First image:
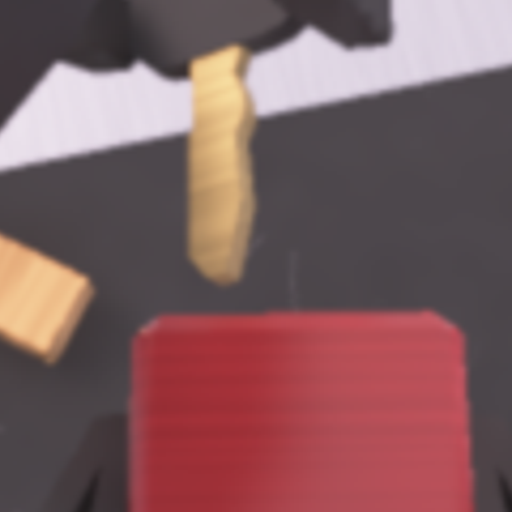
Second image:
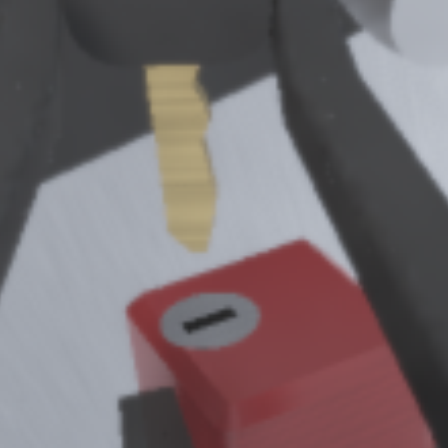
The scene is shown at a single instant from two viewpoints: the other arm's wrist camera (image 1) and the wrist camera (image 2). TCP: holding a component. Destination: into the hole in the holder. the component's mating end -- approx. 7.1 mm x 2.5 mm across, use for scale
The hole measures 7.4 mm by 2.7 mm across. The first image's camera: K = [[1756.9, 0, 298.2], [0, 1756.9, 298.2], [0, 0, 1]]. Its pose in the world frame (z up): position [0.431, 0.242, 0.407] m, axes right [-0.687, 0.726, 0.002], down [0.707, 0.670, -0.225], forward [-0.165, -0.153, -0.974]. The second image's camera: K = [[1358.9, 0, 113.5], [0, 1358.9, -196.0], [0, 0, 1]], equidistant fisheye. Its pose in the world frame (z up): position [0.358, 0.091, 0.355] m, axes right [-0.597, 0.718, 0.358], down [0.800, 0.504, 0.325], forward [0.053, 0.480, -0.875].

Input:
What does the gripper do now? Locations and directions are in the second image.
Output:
Roll the component 34.0° anticlockwise, as seen from its rear end. Then push it straight in.
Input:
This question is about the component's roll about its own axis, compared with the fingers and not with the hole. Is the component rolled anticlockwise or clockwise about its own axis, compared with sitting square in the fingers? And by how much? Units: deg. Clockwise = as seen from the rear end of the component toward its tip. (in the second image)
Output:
Can't tell exactly from this view: somewhere between 28.0° clockwise and 1.0° anticlockwise. A closer look or another angle would help.
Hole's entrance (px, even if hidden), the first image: (223, 383)
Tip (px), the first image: (223, 278)
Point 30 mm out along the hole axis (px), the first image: (222, 120)
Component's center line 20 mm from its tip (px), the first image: (224, 109)
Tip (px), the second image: (200, 247)
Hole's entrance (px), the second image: (209, 320)
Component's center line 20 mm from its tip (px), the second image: (182, 107)
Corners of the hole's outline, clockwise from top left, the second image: (180, 324), (230, 306), (239, 316), (188, 334)
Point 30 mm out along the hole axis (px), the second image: (182, 119)
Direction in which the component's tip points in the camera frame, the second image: [0.13, 0.97, 0.21]
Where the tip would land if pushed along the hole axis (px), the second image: (210, 320)
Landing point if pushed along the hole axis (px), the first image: (223, 383)
